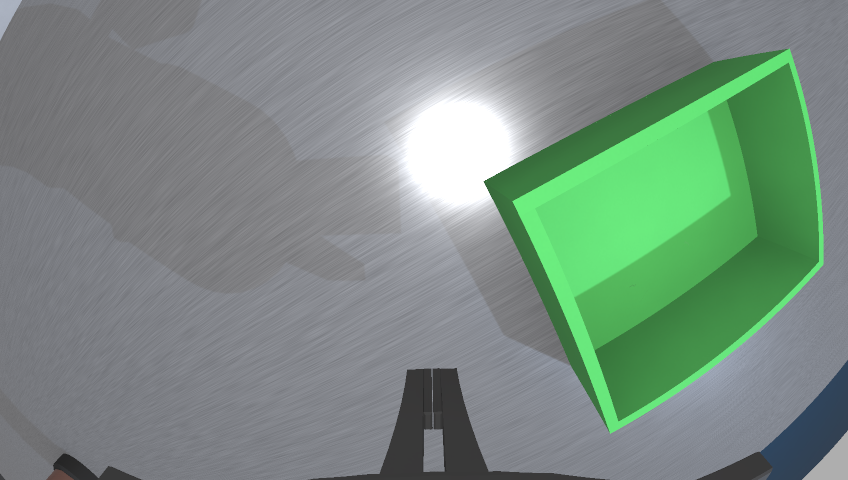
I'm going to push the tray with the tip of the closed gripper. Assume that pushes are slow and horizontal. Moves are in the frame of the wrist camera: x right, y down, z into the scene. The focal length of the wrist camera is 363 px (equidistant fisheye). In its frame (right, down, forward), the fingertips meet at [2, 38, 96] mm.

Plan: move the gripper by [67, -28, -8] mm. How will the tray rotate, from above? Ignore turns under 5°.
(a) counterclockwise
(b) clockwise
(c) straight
c
